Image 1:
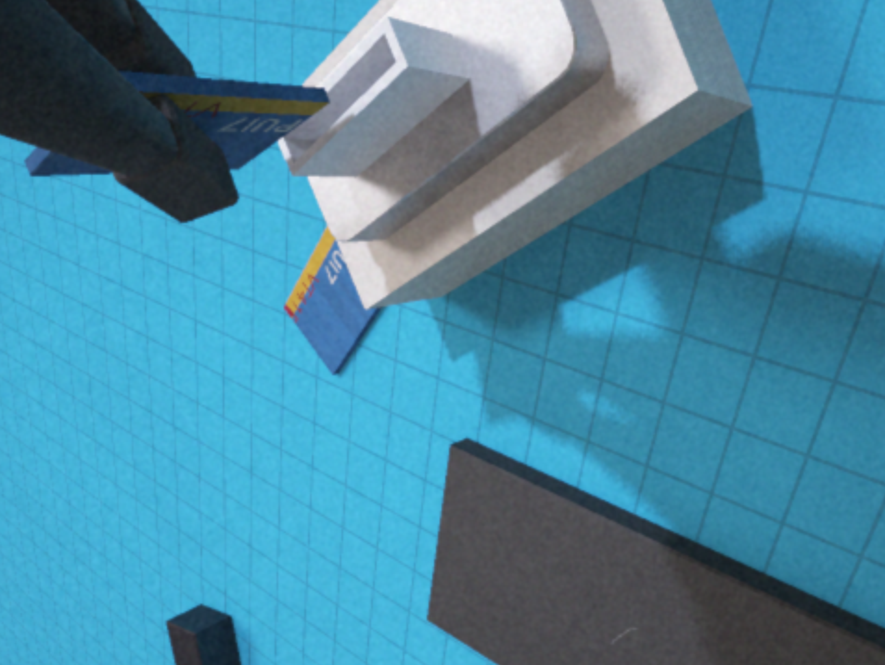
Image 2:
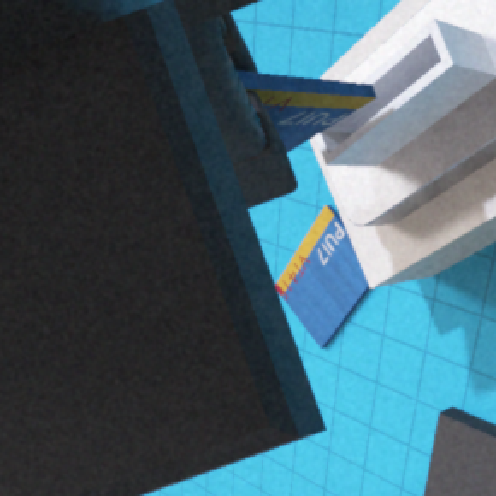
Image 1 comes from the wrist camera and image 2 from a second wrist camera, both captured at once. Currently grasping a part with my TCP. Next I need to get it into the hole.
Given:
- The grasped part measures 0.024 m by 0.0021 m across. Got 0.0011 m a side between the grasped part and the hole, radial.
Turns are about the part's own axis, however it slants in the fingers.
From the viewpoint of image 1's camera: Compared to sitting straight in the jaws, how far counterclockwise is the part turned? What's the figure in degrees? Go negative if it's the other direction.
-5.9
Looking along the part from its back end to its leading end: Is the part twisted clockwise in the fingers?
Yes
